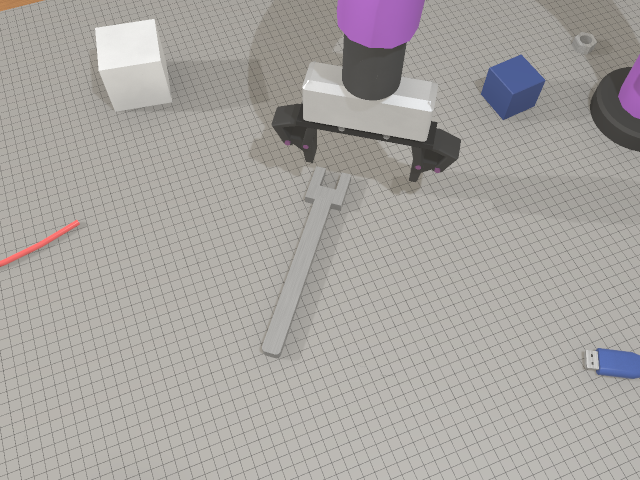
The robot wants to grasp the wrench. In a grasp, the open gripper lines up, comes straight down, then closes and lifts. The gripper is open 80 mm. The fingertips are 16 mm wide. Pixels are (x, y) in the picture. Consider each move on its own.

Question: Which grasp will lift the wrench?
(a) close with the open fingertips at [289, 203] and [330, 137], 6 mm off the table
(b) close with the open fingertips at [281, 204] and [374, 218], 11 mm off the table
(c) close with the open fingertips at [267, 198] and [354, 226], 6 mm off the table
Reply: (c)

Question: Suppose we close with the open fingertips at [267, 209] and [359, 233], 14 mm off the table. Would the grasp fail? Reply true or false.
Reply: true

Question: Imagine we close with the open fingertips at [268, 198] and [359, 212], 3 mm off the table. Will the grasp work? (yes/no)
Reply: yes

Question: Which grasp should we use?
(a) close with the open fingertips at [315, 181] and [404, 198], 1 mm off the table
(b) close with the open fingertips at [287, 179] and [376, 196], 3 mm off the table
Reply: (b)

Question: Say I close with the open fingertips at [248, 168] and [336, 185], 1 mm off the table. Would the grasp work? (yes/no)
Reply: no
